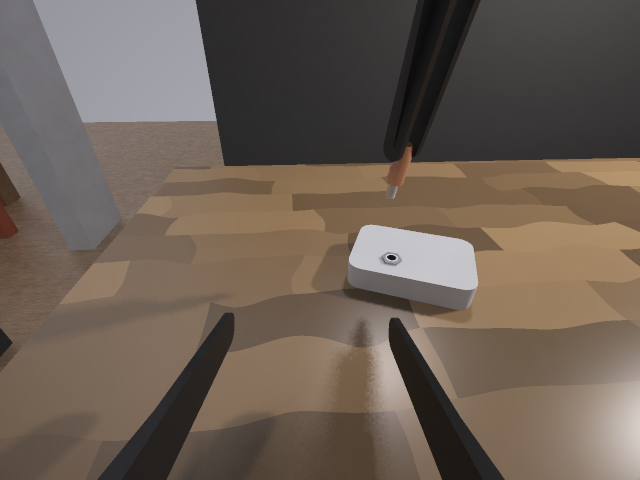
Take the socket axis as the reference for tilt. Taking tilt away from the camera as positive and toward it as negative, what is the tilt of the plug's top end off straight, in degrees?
-9°

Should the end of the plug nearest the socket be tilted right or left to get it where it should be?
right

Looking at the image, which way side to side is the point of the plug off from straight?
Left

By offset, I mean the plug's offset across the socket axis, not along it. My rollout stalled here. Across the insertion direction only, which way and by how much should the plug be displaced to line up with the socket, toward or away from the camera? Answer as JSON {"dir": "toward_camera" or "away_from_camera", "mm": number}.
{"dir": "away_from_camera", "mm": 1.9}

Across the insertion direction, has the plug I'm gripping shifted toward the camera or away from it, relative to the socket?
It has shifted toward the camera.

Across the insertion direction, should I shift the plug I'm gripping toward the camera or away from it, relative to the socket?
I should shift it away from the camera.

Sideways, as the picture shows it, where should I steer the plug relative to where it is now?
Further right
